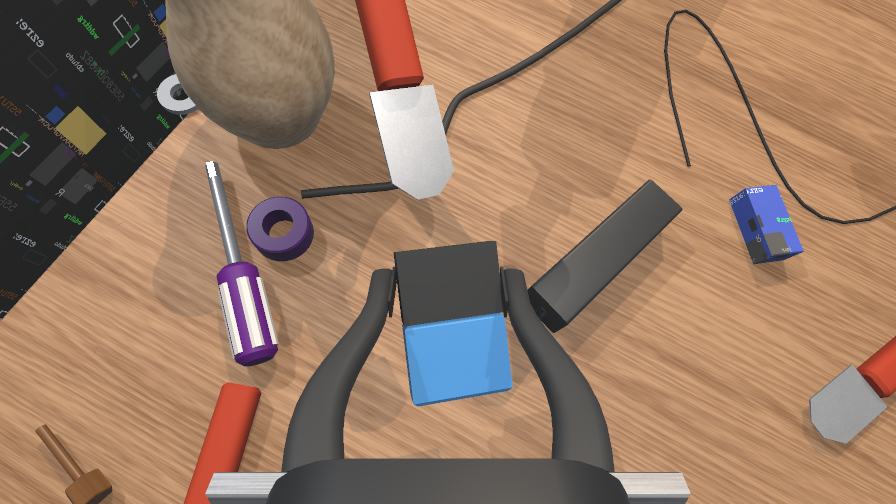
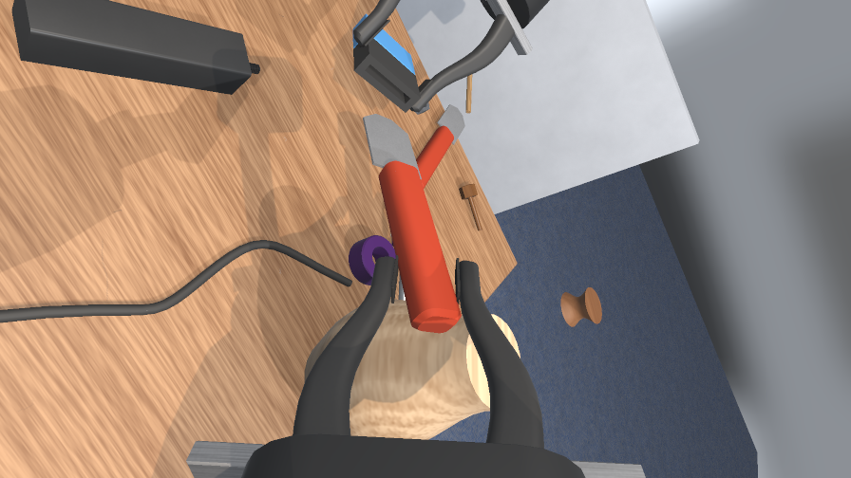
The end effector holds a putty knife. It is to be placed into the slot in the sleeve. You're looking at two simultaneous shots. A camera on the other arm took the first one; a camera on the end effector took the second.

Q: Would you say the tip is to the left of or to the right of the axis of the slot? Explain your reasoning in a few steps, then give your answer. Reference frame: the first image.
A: Tip at [428, 197], slot at [443, 246]
Gap along the axis ≈ 19.6 mm
Pushed straight in, it lands at [434, 247]
Its miss has a component of 9.6 px to the left
Scale that way ≈ 2.61 px/mm
Offset = 9.6 / 2.61 = 3.7 mm
=> left
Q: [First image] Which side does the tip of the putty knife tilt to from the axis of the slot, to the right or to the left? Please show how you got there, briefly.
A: Tip at [428, 197]
50 mm back along its center line: [397, 70]
If it were straight, that would be at [413, 68]
The difference has a component of 16.4 px to the left
At about 2.6 px/mm, that's 16.4 / 2.6 = 6.3 mm
Its tail end leans asin(6.3 / 50) = 7° that way, so its tip points to the right
=> right
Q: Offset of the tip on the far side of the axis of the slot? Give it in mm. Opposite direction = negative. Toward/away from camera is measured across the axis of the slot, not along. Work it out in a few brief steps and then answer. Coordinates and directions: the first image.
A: The first image: tip at [428, 197], slot at [443, 246]
The second image: tip at [383, 117], slot at [388, 84]
Let g be the gap along the axis, d the offset away from the first image's camera, and s the offset to the right in the first image
s ≈ -3.7 mm
In the first image it looks 19.8 mm out along the axis: 1.0 g + 0.02 d = 19.8
In the second image it looks -4.8 mm across the axis (right is positive): -0.85 d - 0.53 s = -4.8
Solving: g = 19.6 mm, d = 8.0 mm
=> 8.0
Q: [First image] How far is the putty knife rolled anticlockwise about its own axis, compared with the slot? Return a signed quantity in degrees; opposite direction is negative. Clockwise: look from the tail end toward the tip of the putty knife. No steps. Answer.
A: 13
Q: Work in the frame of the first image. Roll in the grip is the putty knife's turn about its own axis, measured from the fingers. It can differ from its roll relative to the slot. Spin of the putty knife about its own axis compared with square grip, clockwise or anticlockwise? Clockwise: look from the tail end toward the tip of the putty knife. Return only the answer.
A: clockwise
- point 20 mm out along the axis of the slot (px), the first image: [437, 193]
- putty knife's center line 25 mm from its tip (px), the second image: [391, 147]
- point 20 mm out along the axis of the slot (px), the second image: [391, 103]
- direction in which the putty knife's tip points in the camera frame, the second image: [-0.21, -0.76, 0.61]
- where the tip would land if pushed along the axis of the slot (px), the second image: [381, 98]
